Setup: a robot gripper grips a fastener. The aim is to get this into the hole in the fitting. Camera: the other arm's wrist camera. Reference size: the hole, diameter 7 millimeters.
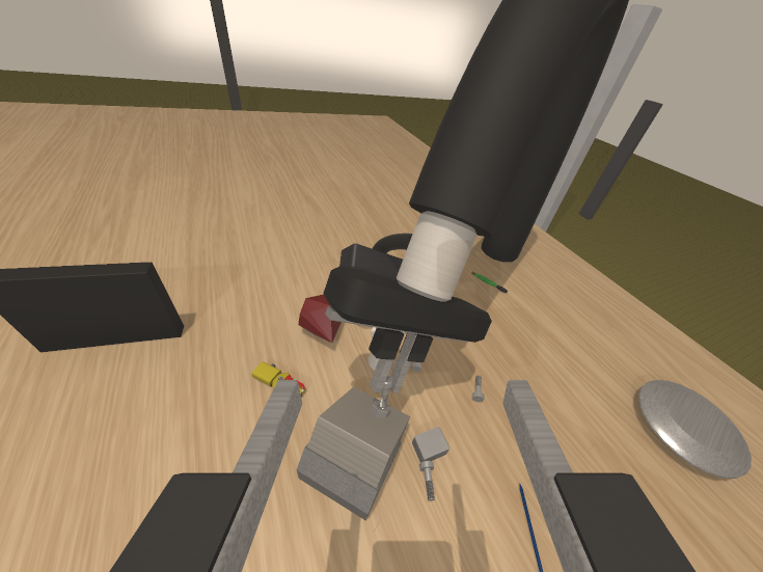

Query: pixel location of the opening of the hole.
(381, 405)
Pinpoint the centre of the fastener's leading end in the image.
(383, 406)
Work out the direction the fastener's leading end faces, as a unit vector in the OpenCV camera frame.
[-0.11, 0.95, 0.30]
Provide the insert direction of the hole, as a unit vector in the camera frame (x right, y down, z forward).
[-0.35, 0.92, 0.15]
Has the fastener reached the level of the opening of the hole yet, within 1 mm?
Yes
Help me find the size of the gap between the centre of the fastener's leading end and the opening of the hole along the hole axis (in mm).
0.9
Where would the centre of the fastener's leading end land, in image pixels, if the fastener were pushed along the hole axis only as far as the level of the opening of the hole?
(382, 407)
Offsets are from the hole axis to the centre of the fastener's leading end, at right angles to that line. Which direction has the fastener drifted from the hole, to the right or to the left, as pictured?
It has drifted to the right.
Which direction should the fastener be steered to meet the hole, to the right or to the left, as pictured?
It should be steered to the left.
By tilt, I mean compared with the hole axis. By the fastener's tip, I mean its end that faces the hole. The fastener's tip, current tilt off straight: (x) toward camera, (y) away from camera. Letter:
y
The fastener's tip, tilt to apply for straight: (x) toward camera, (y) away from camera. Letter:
x
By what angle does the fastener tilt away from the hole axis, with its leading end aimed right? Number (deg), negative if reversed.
12.5
